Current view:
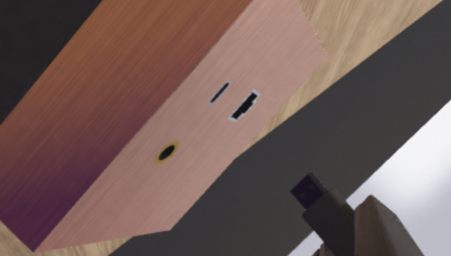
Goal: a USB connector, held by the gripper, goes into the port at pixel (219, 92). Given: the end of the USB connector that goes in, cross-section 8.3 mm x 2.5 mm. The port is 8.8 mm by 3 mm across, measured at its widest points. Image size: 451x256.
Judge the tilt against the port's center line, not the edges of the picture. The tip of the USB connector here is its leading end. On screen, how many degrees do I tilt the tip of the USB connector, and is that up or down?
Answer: 5°, down
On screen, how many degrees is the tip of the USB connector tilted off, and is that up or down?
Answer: 5°, up
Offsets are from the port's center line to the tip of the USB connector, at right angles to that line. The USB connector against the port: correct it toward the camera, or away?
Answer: away
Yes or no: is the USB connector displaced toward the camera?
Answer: Yes
